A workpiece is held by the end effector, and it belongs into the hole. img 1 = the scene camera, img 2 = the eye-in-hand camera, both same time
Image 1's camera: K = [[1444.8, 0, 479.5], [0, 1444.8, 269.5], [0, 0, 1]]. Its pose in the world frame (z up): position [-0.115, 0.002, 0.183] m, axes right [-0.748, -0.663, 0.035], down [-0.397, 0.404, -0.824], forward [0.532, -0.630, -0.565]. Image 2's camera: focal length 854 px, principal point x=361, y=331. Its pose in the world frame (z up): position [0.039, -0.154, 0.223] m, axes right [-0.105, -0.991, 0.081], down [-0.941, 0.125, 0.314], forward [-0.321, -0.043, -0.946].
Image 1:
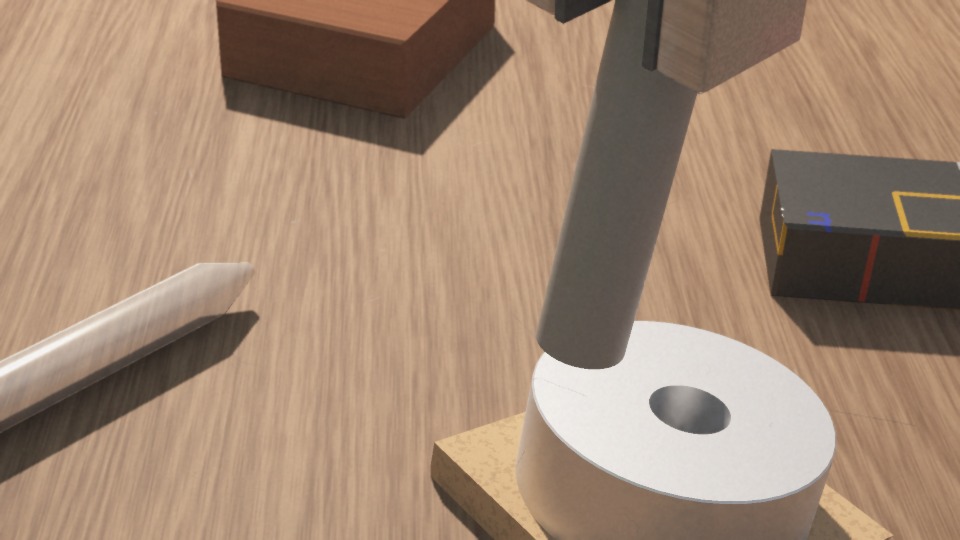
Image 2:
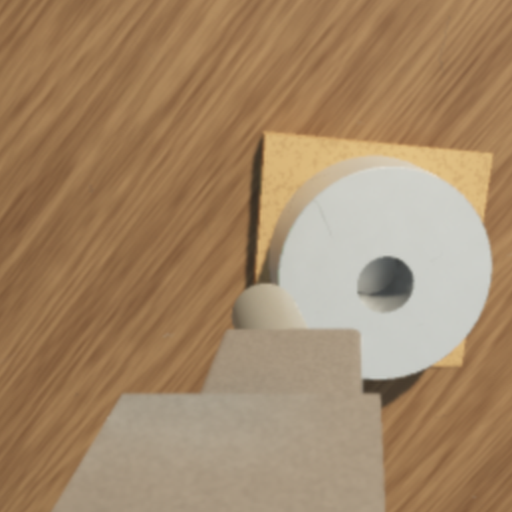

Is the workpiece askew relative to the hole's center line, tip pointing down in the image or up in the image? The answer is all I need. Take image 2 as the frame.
Up
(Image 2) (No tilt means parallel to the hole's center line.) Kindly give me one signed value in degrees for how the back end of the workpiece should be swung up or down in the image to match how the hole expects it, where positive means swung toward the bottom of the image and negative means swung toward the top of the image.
-1.8°
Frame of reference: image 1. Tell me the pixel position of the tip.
x=580, y=342
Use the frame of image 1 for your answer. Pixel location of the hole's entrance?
x=689, y=409
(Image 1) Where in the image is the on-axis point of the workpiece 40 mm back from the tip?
x=641, y=104
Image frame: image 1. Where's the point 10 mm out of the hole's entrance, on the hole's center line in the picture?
x=702, y=361
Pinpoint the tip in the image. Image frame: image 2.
x=264, y=315
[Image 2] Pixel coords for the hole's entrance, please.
x=385, y=284
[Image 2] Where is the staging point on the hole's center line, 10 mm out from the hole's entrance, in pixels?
x=396, y=296
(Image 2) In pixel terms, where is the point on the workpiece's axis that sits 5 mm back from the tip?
x=267, y=323
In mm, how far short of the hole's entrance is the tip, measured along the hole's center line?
23 mm
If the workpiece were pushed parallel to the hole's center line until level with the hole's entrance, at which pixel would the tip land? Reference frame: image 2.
x=253, y=285
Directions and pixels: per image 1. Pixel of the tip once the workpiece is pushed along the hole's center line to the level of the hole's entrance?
x=554, y=465
